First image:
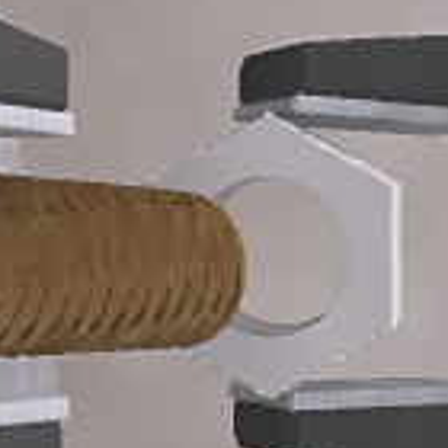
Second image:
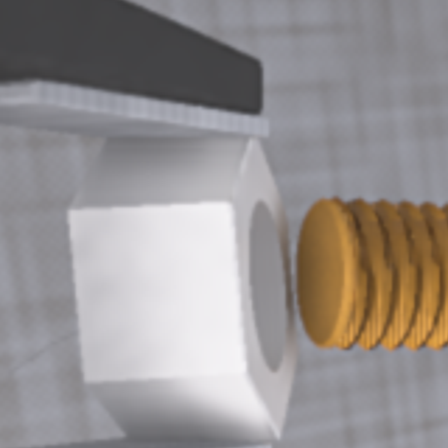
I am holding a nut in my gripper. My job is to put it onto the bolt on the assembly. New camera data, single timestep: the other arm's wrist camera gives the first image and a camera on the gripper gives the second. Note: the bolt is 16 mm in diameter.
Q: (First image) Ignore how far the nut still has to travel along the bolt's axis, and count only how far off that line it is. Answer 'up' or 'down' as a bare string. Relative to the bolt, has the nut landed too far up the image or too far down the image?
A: up
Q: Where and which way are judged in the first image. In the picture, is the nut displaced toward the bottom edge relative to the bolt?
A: No
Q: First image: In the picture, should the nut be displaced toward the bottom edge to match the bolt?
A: Yes
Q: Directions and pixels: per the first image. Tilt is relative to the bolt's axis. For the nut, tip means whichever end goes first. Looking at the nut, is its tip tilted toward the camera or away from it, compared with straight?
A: toward
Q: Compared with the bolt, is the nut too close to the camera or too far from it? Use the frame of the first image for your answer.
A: Too close
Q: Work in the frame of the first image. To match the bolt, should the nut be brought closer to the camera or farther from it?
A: Farther
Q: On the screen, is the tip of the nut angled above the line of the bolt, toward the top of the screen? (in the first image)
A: No
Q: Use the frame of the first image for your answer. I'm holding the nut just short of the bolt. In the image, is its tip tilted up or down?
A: Down
